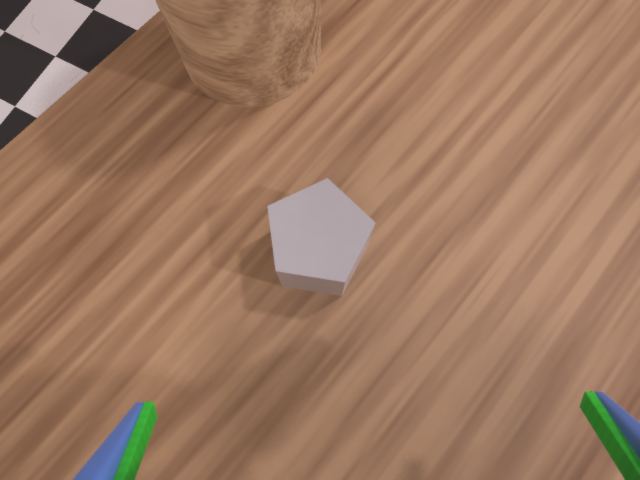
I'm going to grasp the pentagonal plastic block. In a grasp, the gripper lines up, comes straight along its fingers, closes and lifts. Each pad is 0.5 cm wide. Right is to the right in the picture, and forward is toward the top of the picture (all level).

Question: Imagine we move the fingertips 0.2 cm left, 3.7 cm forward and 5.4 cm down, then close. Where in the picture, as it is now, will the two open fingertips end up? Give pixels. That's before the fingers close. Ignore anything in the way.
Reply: (210, 290) and (481, 283)

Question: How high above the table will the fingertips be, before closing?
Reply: 0.5 cm

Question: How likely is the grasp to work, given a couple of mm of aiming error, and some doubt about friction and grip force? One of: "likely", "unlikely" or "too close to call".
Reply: unlikely
